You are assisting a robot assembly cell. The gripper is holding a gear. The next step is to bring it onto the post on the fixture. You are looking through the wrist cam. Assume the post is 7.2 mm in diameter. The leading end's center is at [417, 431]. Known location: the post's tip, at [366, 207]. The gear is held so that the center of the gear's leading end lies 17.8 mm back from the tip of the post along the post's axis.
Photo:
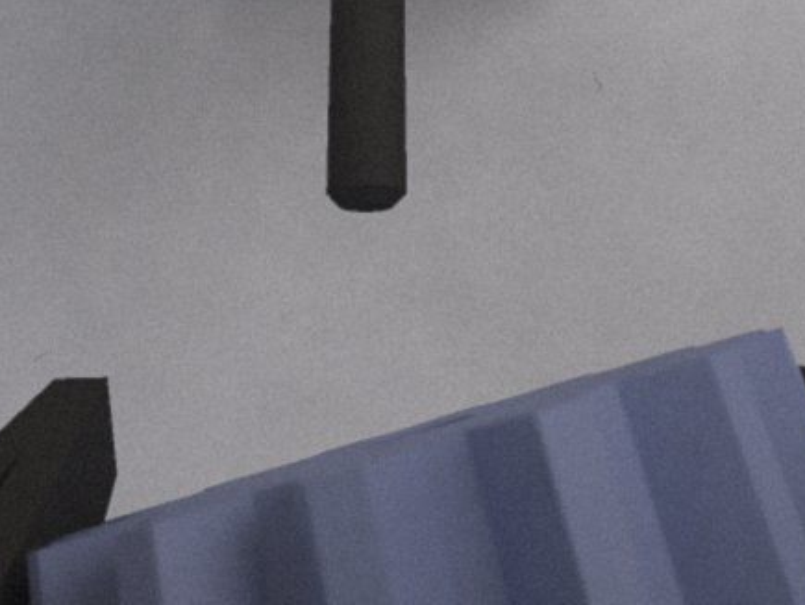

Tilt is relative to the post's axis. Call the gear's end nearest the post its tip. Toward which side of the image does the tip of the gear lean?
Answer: Left
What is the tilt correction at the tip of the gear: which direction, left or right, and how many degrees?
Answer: Right, 14.1°
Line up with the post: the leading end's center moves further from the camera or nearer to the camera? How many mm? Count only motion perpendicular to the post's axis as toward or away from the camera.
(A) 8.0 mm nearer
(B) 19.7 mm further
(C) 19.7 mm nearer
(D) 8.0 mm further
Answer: D
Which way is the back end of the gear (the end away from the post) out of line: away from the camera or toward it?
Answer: Away from the camera
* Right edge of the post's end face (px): [393, 206]
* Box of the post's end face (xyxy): [339, 201, 393, 212]
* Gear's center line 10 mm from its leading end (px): [454, 586]
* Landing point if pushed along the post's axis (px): [414, 186]
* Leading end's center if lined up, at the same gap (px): [365, 434]
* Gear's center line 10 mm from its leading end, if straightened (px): [420, 593]
